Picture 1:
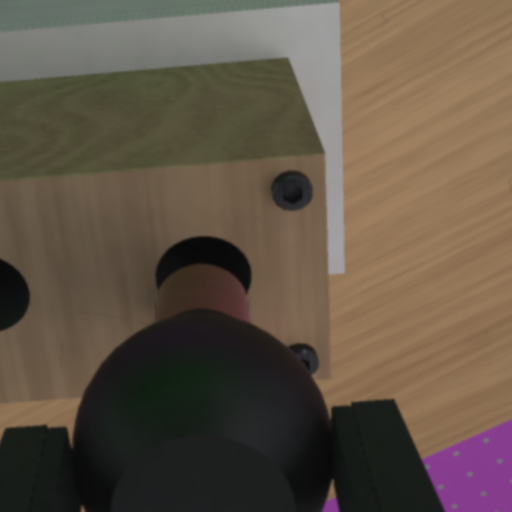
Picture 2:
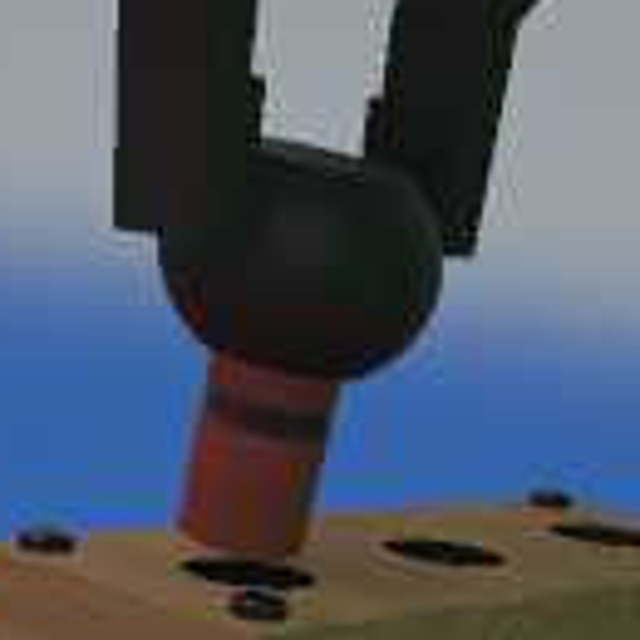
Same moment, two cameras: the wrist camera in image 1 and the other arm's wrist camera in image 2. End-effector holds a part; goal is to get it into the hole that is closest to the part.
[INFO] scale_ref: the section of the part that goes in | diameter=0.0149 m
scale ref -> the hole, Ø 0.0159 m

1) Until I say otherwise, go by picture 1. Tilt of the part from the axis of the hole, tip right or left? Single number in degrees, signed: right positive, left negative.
1
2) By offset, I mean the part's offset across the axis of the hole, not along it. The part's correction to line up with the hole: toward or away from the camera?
Toward
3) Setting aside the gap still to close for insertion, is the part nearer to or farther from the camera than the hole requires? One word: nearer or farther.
farther
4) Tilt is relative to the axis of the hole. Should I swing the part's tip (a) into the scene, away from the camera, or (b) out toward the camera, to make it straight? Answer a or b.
b
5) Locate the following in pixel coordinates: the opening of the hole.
(203, 277)
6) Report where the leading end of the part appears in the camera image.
(201, 304)
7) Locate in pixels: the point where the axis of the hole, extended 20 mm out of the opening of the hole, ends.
(206, 368)
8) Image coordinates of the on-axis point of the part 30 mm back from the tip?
(202, 439)
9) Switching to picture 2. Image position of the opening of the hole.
(249, 573)
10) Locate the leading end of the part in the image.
(239, 538)
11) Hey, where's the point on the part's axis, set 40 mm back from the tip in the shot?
(320, 168)
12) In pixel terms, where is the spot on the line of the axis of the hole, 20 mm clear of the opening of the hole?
(269, 391)
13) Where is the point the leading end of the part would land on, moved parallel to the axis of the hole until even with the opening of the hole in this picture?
(235, 568)
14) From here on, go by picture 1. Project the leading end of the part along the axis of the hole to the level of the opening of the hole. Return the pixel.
(201, 290)
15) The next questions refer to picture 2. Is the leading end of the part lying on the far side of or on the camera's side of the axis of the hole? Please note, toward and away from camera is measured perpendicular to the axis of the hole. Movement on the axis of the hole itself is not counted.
Far side
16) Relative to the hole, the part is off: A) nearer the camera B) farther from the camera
B
